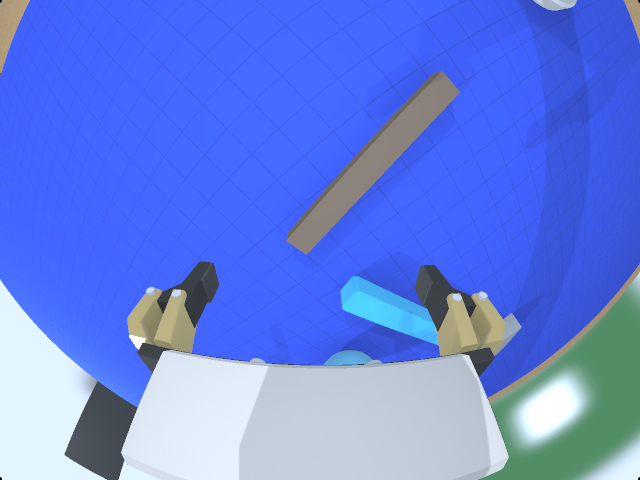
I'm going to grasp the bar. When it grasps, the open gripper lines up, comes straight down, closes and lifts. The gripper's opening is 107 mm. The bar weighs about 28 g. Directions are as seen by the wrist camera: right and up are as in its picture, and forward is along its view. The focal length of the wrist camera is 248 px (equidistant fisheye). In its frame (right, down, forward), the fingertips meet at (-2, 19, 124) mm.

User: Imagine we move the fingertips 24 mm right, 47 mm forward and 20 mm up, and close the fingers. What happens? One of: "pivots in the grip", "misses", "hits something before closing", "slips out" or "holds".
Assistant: holds
